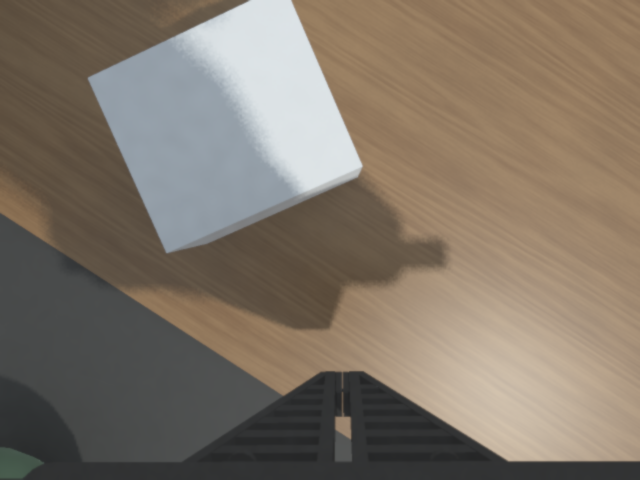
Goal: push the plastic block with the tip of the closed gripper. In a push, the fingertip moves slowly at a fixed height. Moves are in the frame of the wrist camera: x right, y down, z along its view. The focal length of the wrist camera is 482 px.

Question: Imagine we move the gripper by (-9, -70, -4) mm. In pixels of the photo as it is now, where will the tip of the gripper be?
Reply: (311, 139)

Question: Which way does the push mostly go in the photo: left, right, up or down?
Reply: up

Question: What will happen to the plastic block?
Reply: It slides, and turns counterclockwise by about 20° (seen from above).
